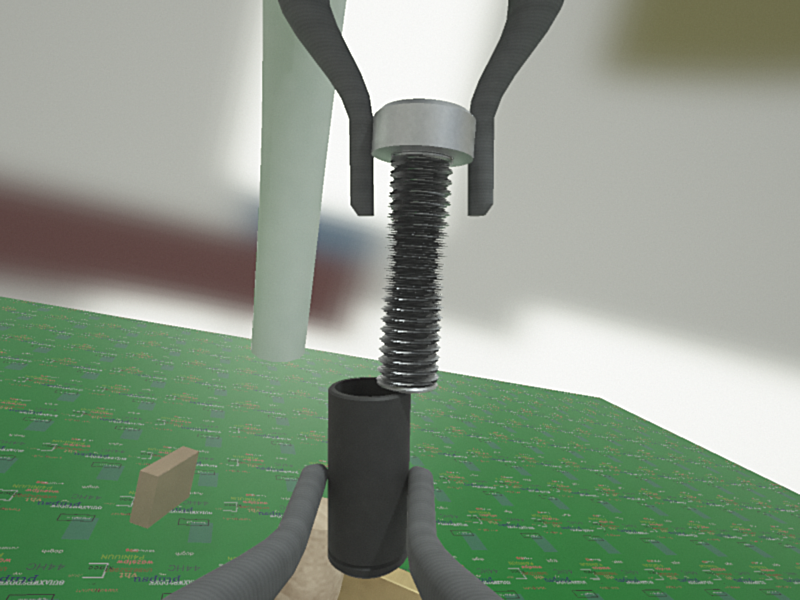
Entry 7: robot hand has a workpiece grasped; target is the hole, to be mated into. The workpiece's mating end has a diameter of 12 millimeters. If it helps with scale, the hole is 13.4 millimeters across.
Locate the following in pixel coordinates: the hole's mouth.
(369, 386)

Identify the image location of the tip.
(407, 385)

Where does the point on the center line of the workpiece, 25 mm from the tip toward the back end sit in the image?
(415, 254)

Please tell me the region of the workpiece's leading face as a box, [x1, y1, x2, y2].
[377, 377, 437, 394]

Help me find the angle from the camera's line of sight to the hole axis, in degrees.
75

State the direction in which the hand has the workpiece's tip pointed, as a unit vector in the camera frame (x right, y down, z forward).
[-0.06, 0.99, 0.08]

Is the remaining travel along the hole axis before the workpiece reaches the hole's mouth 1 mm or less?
yes

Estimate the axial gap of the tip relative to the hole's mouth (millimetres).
0.4

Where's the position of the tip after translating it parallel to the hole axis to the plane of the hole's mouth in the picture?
(407, 387)

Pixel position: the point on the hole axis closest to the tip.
(369, 384)

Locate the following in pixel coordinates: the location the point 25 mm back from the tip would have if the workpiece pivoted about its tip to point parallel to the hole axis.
(409, 253)

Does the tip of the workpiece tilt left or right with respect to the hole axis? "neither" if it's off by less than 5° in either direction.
neither
